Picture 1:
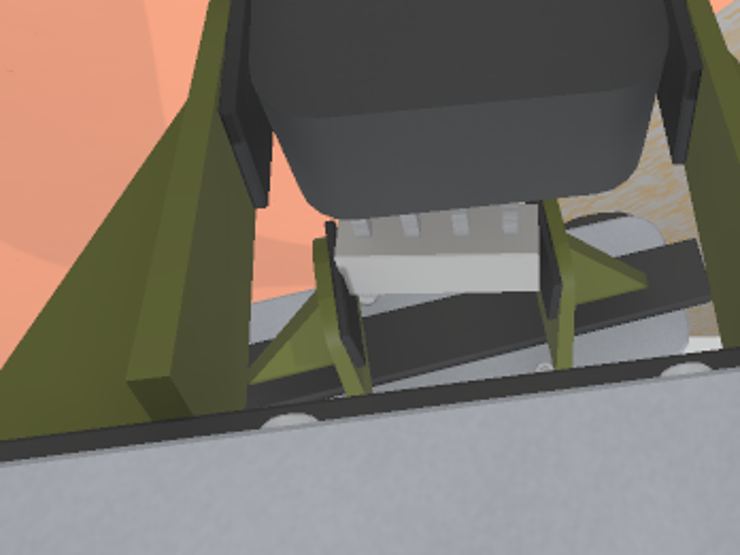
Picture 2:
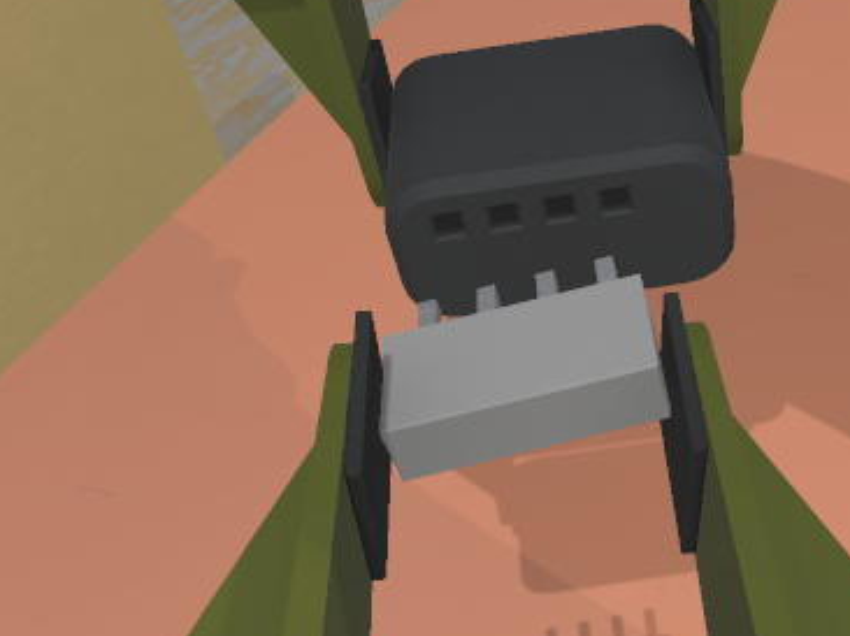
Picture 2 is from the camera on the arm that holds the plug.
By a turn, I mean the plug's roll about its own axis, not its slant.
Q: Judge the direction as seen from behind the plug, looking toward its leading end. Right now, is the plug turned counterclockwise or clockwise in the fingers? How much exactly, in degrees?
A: Counterclockwise, 13°
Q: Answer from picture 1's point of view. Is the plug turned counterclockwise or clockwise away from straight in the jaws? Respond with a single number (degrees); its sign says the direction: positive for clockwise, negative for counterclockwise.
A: 13
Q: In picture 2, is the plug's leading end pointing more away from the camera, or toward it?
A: Away
